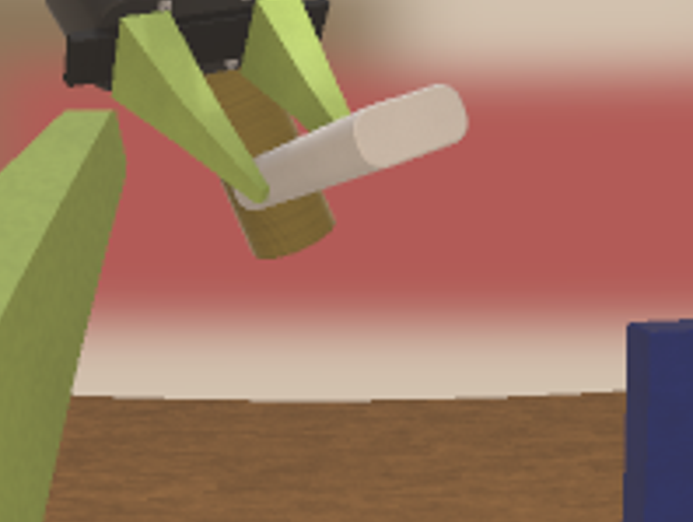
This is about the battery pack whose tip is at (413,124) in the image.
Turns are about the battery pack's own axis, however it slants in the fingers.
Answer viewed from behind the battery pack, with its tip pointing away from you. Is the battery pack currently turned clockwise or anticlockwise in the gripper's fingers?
clockwise
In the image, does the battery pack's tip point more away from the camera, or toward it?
toward
